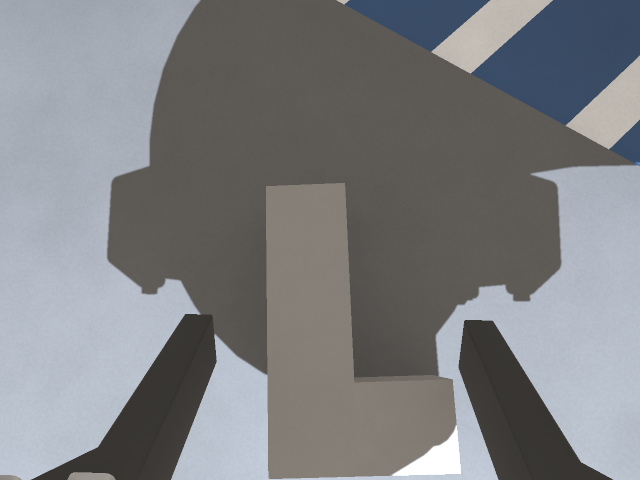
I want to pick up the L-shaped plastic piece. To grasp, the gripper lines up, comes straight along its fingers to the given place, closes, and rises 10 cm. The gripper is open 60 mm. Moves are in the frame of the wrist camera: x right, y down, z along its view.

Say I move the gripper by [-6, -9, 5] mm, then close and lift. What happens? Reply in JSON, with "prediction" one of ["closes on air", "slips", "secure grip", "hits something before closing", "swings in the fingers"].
{"prediction": "secure grip"}

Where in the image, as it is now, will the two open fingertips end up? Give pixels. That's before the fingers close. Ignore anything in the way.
[195, 299] and [431, 304]

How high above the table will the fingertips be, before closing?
23 mm

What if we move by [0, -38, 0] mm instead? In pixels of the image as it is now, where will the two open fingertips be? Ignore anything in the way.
[214, 186] and [461, 189]

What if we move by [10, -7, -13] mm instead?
[249, 321] and [527, 327]

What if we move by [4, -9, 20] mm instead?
[243, 292] and [455, 296]
